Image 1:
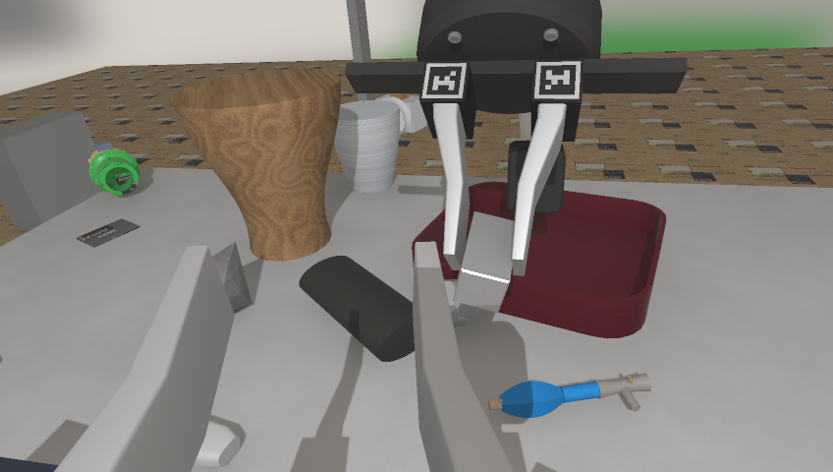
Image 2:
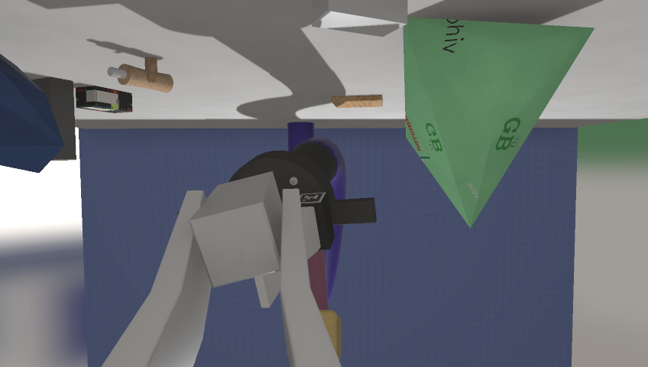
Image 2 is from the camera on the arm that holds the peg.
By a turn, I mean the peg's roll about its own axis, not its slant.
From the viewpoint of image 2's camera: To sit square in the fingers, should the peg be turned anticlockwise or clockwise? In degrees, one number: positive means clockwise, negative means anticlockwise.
14
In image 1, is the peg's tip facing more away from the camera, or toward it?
Toward
